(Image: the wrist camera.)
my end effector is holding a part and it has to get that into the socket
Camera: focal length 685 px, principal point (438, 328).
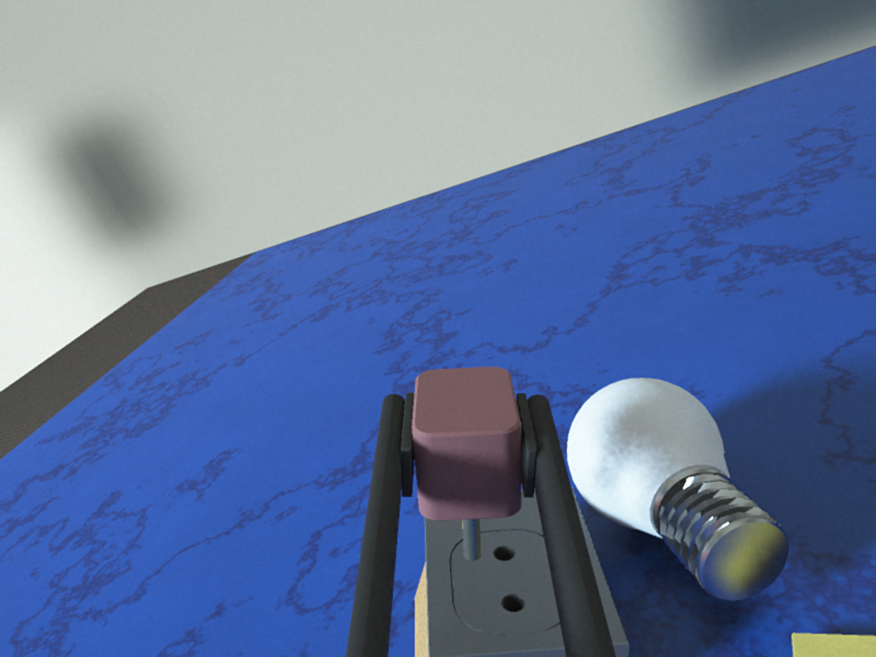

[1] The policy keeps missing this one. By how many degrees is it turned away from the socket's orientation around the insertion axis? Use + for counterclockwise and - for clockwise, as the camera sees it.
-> -3°
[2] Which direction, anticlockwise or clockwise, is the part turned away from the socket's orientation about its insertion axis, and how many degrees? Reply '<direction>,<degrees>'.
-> clockwise,3
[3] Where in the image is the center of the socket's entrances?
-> (508, 577)
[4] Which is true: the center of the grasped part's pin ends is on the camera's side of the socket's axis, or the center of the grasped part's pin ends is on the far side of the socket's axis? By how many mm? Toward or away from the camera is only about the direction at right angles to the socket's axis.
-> Camera's side, 1.8 mm
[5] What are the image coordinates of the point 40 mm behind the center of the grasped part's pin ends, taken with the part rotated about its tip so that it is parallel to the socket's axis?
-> (464, 399)
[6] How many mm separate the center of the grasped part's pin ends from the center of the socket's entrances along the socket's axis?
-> 17.4 mm
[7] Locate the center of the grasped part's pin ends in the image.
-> (471, 531)
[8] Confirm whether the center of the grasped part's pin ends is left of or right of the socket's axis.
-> Left
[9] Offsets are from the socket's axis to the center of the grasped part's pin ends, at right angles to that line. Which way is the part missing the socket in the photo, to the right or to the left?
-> It's missing it to the left.
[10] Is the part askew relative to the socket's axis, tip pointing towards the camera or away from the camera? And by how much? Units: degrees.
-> 0°
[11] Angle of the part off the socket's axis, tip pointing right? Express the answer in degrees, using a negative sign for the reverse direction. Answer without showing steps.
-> 0
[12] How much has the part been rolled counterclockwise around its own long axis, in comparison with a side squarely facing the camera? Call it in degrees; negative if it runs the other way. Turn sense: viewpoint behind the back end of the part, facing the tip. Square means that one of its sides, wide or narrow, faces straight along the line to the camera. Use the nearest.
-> 0
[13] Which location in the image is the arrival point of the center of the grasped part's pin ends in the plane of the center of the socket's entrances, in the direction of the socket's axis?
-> (473, 582)
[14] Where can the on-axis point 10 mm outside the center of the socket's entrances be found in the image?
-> (507, 548)
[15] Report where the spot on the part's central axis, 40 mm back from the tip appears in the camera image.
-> (464, 399)
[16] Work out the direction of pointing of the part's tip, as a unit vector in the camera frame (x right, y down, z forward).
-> [0.06, 0.92, 0.39]
